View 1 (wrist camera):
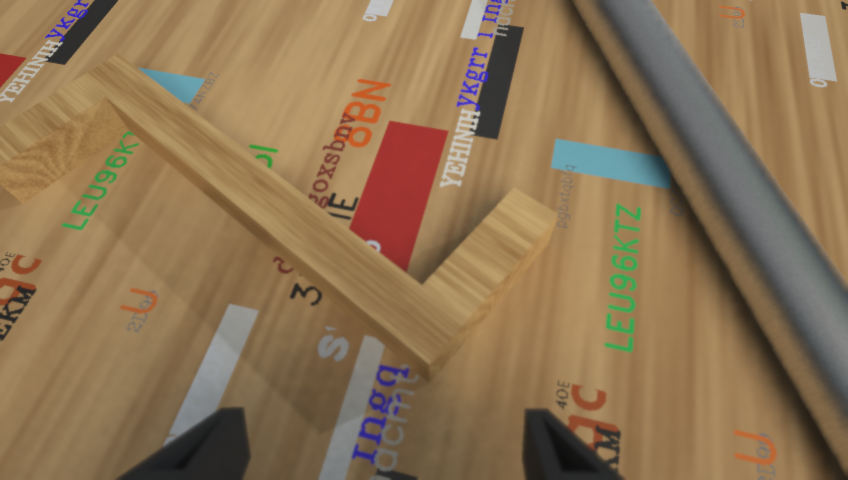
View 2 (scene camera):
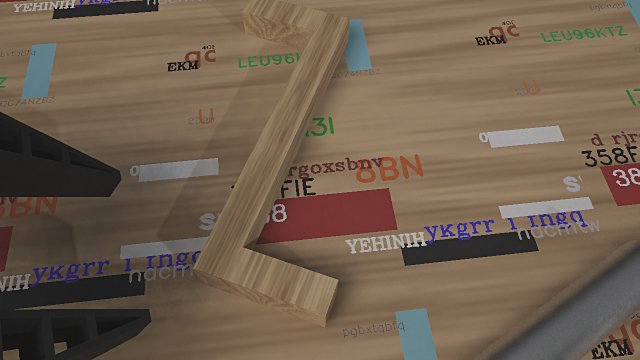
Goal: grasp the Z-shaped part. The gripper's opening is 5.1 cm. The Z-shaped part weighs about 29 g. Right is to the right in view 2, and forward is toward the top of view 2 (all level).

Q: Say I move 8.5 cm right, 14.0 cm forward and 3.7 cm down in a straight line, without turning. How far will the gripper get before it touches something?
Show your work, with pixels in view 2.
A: Path of the gripper's tip: [127, 248] to [352, 37]
Height above the table: 3.1 cm to -0.6 cm
After 5.2 cm, a finger hits the Z-shaped part at [232, 226].
Answer: About 5.2 cm
